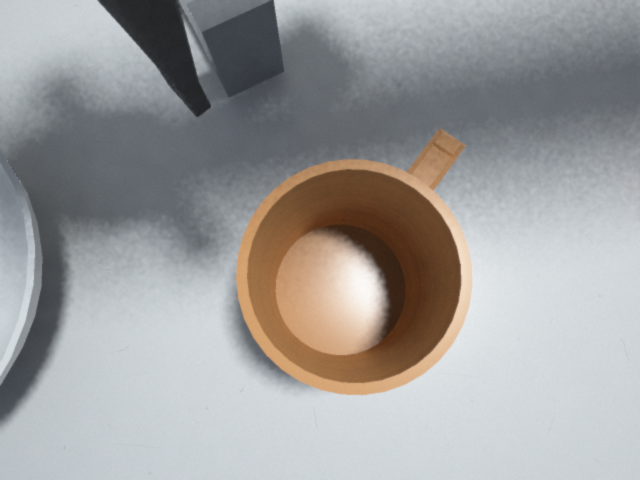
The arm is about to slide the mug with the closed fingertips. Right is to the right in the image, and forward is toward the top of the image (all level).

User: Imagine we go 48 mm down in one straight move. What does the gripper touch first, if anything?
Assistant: Nothing
